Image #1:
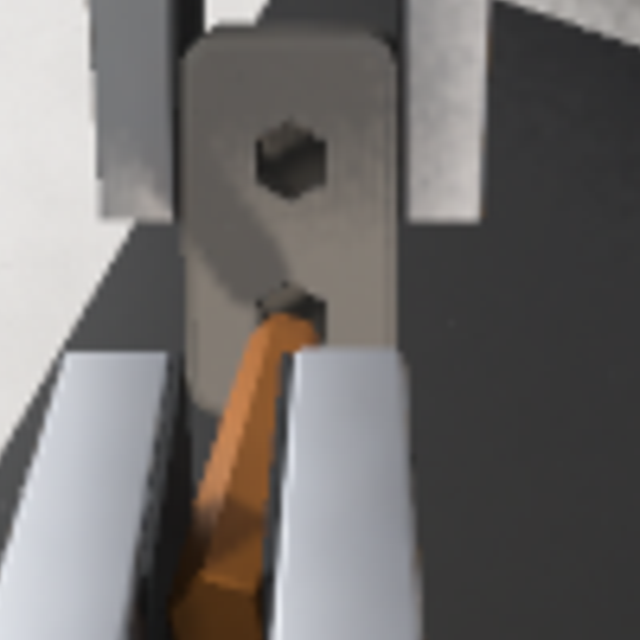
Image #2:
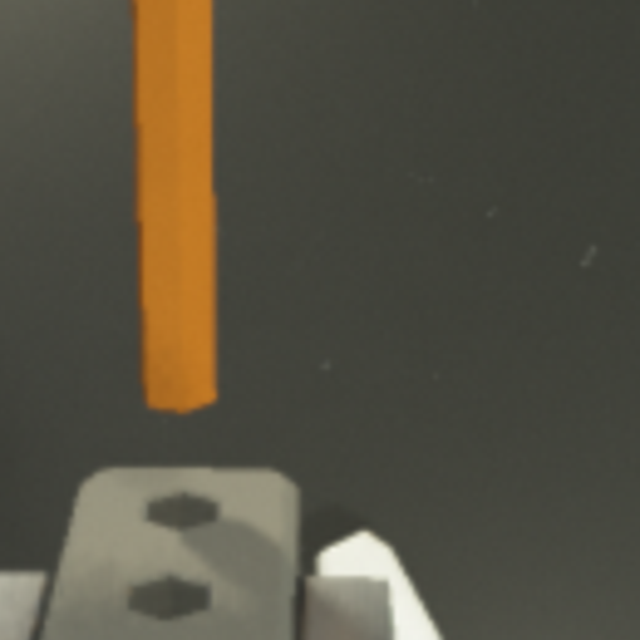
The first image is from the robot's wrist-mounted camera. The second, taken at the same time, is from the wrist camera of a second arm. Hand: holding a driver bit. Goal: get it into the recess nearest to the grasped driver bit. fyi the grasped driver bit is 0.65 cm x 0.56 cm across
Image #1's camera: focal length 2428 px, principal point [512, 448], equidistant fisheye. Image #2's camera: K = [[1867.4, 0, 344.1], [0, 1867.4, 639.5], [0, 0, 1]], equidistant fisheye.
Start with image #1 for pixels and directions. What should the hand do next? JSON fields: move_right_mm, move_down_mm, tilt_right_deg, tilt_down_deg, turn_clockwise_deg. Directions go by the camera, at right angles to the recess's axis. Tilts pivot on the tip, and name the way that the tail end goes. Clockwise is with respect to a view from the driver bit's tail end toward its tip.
{"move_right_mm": 0.0, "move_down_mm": 0.0, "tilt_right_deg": 0, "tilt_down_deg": 0, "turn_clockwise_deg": 13}
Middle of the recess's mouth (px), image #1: [291, 323]
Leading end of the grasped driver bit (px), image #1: [285, 347]
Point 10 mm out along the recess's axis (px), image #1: [285, 347]
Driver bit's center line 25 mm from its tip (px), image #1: [267, 418]
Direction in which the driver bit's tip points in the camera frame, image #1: [-0.04, -0.26, 0.97]
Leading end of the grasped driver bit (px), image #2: [178, 399]
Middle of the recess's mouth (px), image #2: [181, 508]
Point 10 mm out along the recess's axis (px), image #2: [178, 400]
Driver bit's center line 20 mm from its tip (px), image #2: [173, 165]
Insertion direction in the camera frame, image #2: [-0.02, 0.85, 0.52]
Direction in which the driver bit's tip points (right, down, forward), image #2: [-0.02, 0.85, 0.52]
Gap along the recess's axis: 10.1 mm
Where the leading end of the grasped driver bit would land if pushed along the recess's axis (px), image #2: [181, 508]
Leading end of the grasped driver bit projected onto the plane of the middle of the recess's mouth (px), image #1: [292, 323]
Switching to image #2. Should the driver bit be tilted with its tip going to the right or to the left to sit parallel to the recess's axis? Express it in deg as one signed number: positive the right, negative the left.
0
